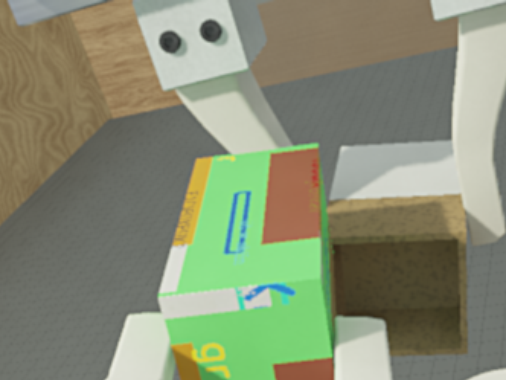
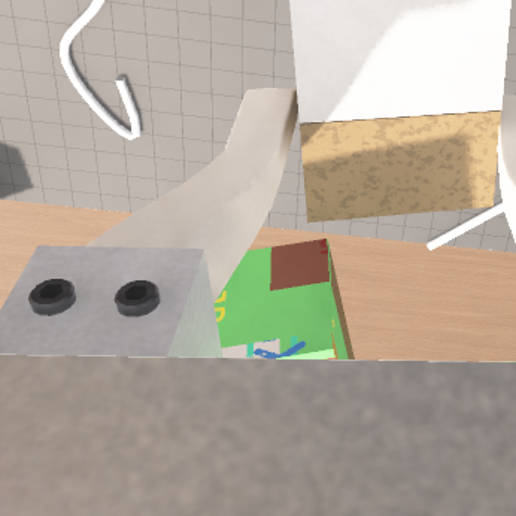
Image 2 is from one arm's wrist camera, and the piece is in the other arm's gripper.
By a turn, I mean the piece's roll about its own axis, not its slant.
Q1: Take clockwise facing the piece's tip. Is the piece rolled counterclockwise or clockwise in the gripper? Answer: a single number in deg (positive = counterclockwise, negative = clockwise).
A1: -9
